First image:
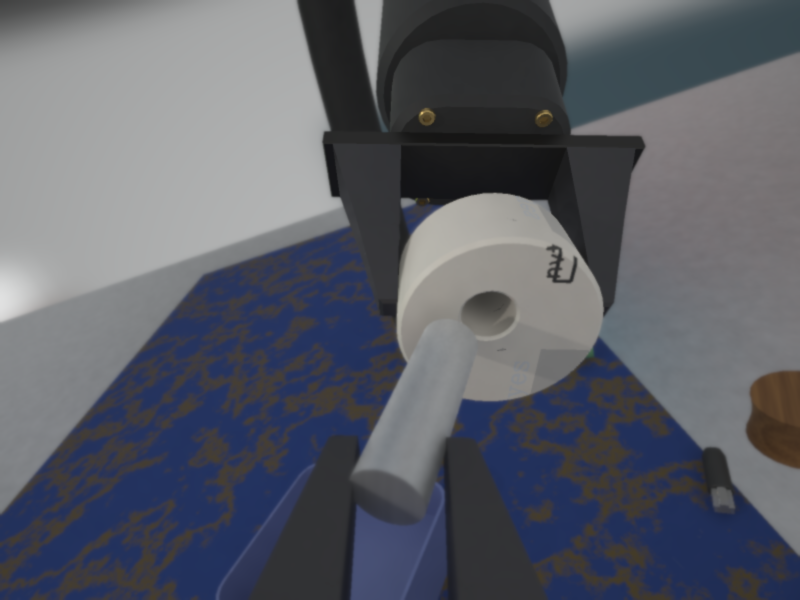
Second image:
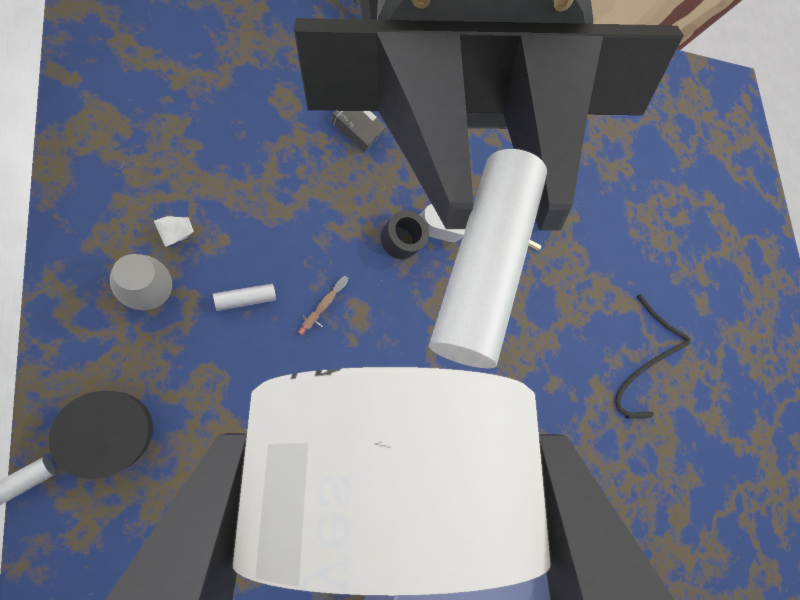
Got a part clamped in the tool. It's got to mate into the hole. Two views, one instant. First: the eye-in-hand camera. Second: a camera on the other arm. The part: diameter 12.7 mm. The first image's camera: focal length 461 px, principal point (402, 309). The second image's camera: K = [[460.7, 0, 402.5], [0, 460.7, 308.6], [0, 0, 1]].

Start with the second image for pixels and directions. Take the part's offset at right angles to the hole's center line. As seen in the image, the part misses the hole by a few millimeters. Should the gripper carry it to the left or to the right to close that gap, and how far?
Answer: To the left, 9.2 mm
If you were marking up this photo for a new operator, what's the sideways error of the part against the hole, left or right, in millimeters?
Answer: Right, 9.2 mm
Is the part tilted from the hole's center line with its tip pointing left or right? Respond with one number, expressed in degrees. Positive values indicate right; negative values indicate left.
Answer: -18
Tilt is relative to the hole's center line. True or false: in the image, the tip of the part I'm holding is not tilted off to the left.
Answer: False
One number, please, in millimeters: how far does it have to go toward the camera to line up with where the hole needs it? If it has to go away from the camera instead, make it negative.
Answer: +3.4 mm
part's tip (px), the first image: (449, 342)
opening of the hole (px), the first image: (489, 316)
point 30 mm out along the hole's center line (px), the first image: (512, 414)
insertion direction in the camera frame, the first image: [0.01, -0.57, 0.82]
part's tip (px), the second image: (462, 355)
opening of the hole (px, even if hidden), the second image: (410, 390)
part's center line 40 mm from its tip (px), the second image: (514, 175)
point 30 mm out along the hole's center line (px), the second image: (410, 235)
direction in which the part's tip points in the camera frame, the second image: [-0.31, 0.91, -0.29]
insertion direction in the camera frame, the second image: [0.00, 0.94, -0.33]
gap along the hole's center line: 6.8 mm
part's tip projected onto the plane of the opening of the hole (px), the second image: (463, 393)
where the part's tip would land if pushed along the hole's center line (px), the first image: (447, 324)
